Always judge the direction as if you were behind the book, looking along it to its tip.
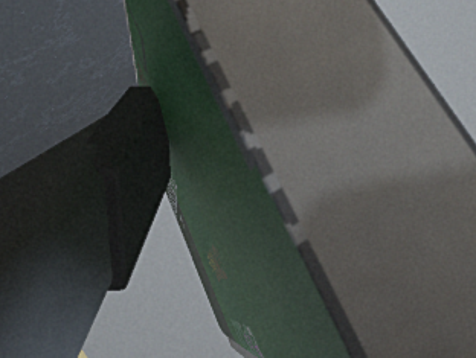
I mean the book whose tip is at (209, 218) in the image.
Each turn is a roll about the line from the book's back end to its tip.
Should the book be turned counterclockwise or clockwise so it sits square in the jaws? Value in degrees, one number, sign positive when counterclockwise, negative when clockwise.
-29.5
